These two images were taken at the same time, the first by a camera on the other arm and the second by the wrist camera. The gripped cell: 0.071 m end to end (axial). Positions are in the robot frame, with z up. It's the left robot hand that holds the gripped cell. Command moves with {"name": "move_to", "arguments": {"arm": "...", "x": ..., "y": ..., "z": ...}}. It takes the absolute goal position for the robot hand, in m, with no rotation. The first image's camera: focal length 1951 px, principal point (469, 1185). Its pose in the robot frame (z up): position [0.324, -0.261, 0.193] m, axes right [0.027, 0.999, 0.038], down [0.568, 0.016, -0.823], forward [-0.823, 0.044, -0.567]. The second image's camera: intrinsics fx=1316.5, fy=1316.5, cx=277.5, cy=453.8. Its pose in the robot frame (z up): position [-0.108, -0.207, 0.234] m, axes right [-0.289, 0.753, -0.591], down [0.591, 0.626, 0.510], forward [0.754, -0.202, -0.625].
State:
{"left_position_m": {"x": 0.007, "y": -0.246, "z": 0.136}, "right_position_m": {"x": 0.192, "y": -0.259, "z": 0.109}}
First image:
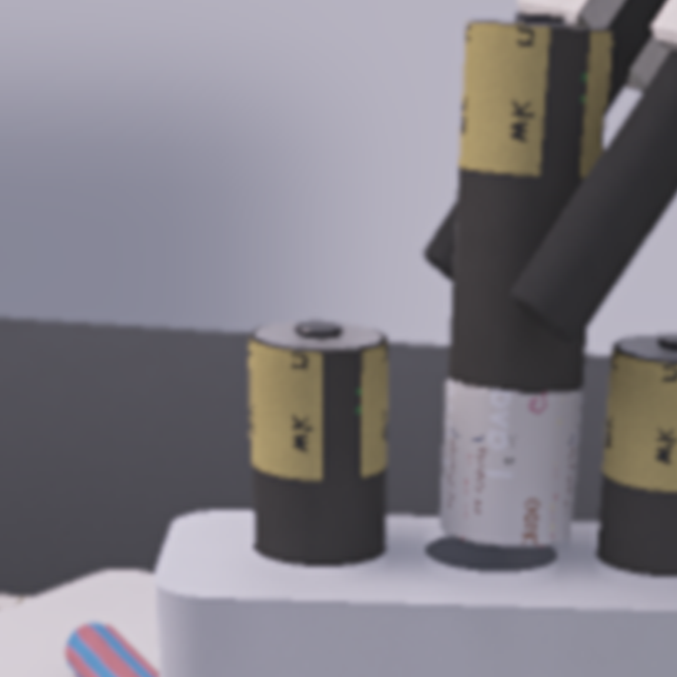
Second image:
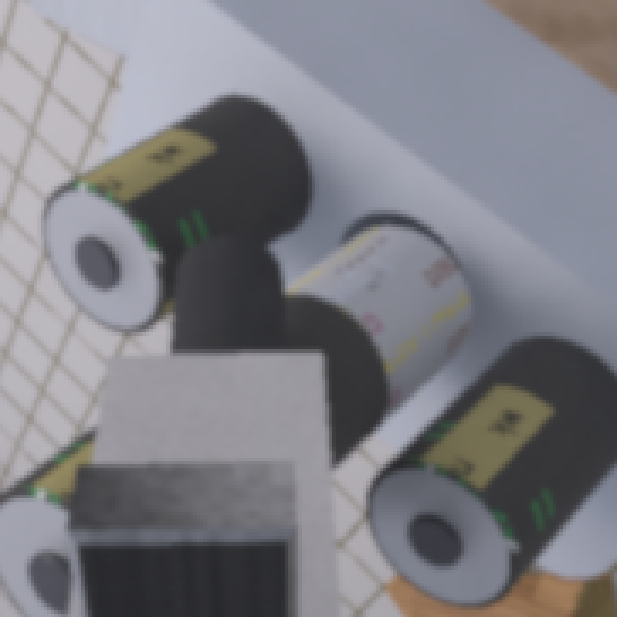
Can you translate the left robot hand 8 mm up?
{"name": "move_to", "arguments": {"arm": "left", "x": 0.007, "y": -0.246, "z": 0.144}}
